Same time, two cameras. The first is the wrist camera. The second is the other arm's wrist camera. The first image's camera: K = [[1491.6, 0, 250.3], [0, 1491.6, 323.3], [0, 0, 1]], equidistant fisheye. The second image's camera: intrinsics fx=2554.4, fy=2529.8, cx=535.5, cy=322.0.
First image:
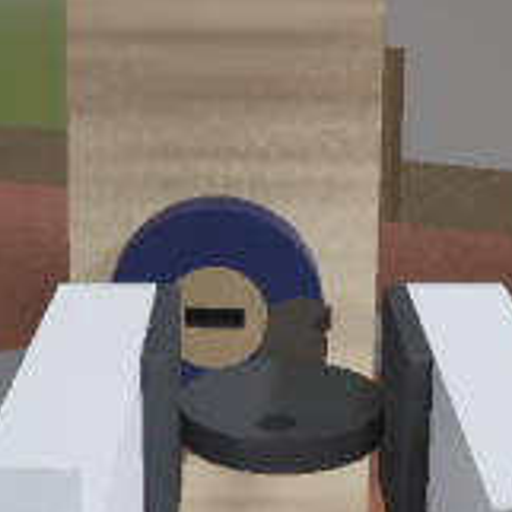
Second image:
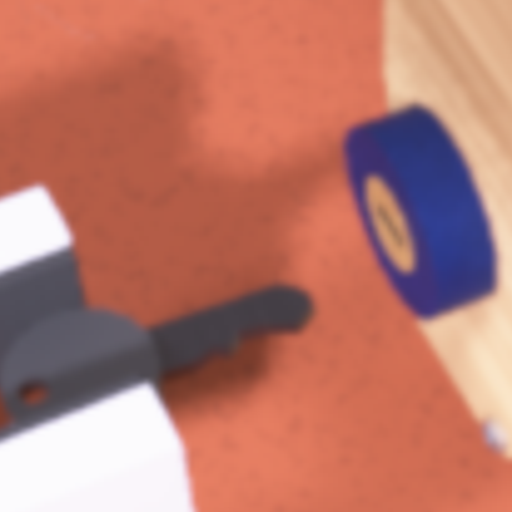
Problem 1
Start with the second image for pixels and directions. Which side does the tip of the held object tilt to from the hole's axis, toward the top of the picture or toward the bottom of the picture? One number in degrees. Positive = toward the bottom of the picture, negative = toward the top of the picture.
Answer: +3

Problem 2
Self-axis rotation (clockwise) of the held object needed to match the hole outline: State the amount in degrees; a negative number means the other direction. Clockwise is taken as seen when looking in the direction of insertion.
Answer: +1

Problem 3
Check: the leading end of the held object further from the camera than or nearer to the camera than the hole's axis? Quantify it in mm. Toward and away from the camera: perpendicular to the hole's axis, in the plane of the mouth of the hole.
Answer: Nearer, 11.3 mm

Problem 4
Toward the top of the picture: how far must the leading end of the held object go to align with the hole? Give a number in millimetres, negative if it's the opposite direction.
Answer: +6.0

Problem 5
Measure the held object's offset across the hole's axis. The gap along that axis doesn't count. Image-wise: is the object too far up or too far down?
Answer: Too far down

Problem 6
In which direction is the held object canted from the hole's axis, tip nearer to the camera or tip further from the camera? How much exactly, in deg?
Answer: Nearer, 7°

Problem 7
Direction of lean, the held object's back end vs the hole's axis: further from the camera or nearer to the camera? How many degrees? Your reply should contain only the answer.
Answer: Further, 7°
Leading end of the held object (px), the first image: (306, 308)
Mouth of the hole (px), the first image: (214, 318)
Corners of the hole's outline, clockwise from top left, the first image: (183, 307), (245, 308), (245, 328), (183, 328)
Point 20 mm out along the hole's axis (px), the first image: (210, 363)
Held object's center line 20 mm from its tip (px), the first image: (291, 371)
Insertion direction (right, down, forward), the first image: [0.00, -0.27, 0.96]
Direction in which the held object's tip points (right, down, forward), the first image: [0.11, -0.35, 0.93]
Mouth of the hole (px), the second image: (389, 224)
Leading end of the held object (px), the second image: (313, 302)
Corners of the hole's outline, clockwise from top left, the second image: (376, 197), (402, 239), (403, 251), (377, 210)
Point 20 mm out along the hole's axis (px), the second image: (255, 277)
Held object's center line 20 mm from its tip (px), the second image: (166, 352)
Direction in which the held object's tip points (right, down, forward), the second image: [0.93, -0.33, 0.17]
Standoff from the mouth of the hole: 16.5 mm
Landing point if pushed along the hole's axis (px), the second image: (426, 257)
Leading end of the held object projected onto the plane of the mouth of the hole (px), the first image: (301, 274)

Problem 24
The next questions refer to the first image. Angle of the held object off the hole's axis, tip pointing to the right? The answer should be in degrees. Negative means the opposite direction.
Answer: +6

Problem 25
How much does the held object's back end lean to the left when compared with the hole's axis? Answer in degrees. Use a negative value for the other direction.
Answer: +6
